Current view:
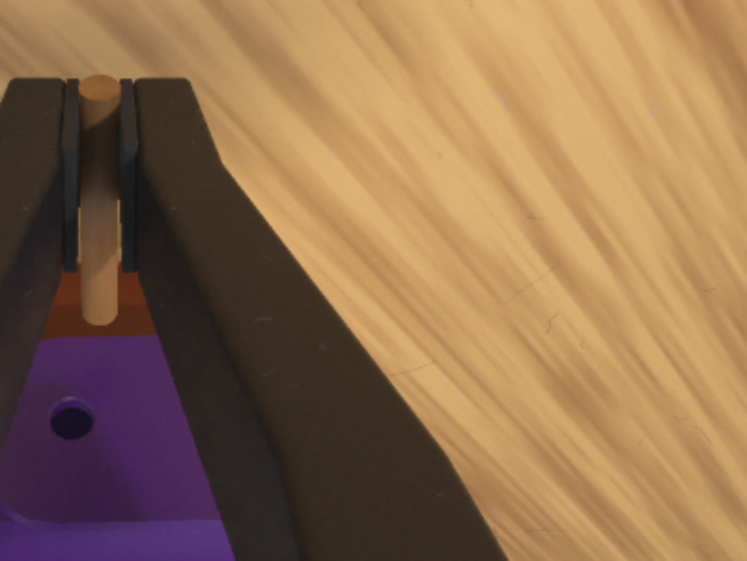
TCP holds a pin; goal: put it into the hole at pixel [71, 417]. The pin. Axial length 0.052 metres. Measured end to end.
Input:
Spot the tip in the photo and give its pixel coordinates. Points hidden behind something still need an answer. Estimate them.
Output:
(99, 311)
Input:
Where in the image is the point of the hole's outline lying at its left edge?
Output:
(50, 418)
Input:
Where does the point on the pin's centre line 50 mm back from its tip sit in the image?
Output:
(99, 95)
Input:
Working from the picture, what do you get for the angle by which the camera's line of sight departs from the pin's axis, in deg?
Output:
40 degrees
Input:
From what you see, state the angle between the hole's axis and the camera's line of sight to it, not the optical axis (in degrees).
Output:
32 degrees
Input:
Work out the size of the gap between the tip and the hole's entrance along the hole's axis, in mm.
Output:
11.4 mm
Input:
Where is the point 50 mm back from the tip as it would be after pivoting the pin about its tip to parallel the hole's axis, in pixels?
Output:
(98, 103)
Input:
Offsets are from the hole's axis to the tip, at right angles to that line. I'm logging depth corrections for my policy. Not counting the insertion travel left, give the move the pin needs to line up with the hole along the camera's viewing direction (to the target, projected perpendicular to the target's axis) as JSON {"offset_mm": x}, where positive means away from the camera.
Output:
{"offset_mm": -14.0}
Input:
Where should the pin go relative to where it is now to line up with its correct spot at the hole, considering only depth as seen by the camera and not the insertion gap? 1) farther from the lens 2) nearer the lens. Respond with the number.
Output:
2
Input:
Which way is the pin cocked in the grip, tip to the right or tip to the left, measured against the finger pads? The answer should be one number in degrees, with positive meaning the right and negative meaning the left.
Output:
0
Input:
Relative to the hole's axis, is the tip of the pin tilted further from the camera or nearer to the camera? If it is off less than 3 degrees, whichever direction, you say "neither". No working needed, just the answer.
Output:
neither
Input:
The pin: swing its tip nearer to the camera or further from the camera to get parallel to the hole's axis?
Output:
Further
